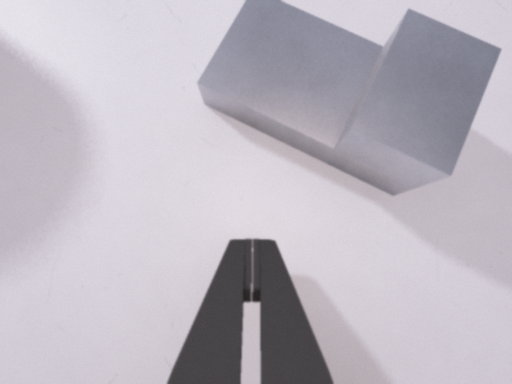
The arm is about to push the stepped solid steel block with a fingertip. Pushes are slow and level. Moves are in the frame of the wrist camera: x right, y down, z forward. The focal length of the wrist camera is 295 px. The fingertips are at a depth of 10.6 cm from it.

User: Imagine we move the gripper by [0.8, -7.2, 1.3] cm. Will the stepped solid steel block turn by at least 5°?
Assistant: Yes.
